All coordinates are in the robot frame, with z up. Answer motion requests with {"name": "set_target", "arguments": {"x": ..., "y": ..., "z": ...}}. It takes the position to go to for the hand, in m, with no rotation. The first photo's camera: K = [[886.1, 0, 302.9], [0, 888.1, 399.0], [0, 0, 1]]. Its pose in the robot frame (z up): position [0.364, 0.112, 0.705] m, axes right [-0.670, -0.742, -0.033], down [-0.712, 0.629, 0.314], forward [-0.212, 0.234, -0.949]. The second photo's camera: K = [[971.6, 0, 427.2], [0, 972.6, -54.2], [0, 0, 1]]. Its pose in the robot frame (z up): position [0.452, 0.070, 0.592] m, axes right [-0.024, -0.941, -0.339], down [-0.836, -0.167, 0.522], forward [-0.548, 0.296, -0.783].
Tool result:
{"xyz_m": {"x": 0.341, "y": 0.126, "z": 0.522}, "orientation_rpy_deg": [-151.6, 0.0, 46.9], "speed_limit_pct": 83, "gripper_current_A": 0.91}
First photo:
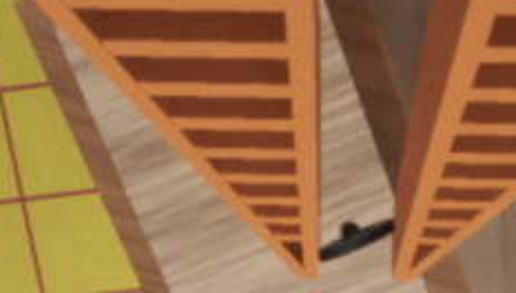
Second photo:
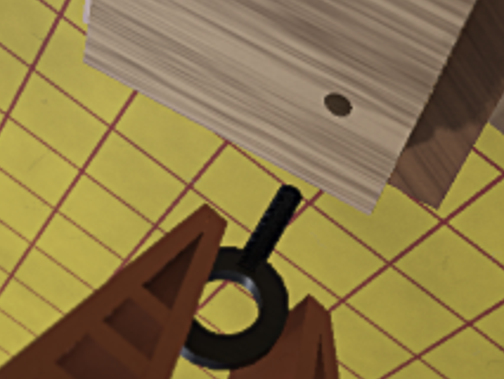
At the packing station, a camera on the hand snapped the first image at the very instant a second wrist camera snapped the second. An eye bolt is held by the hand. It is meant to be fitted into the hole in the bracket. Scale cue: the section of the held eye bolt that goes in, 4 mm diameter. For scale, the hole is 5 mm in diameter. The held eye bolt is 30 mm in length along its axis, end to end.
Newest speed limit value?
83%
